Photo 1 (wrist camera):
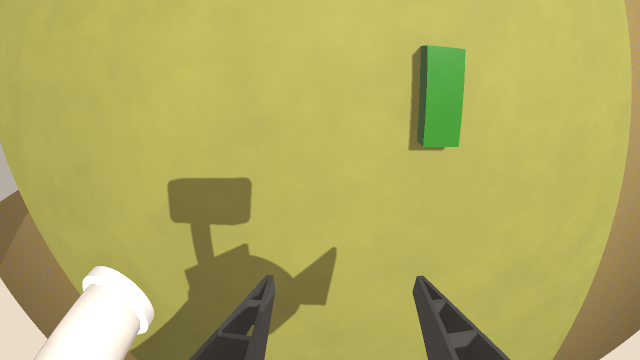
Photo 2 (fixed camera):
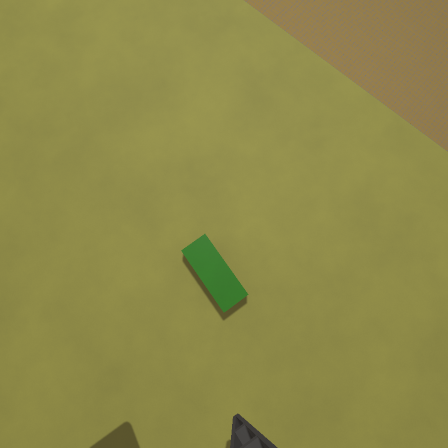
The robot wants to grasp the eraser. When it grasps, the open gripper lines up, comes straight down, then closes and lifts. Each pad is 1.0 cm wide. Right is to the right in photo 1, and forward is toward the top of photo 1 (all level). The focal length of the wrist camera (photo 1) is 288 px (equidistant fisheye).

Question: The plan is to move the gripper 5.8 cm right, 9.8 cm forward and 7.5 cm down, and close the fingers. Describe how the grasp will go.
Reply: It's held firmly, and lifts cleanly.

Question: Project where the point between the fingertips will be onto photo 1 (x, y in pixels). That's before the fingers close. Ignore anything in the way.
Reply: (442, 51)

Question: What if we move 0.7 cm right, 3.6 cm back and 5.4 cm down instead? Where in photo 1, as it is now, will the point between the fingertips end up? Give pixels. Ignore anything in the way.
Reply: (350, 267)

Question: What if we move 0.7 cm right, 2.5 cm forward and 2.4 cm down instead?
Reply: (361, 208)
